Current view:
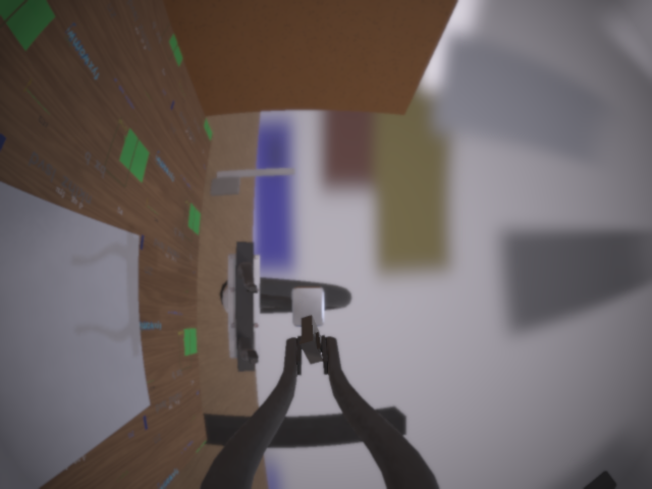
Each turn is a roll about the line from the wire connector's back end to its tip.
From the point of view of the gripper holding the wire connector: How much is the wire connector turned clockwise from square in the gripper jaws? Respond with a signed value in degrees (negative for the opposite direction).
-19

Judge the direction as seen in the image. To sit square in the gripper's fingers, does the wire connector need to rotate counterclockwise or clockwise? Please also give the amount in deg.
19° clockwise

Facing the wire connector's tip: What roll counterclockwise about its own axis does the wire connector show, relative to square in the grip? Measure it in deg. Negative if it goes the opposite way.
-19

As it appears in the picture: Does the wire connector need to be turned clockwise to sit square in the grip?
Yes
